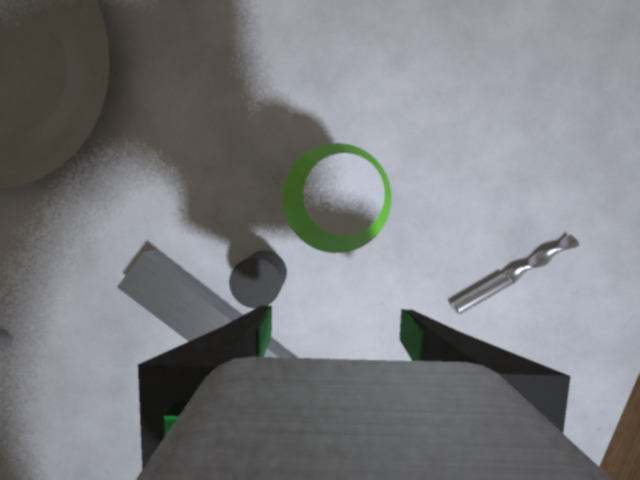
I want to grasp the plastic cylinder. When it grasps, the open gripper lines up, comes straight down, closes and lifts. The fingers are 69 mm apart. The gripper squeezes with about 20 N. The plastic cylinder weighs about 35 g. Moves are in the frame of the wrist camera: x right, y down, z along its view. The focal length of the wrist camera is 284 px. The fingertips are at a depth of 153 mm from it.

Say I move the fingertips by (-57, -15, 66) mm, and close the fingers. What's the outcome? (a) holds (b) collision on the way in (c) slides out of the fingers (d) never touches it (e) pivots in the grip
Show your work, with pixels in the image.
Open fingertips: (212, 277) and (301, 279)
Their height above the table: 19 mm
Way in: clear.
The fingers overlap it by 17 mm from their tips.
Width at the pads: 37 mm
Once gripped, the pads press on it head-on.
Weight: about 35 g
Center of mass: (260, 277), 1 mm horizontally from the middle of where it's gripped
The pads can hold that.
Answer: a
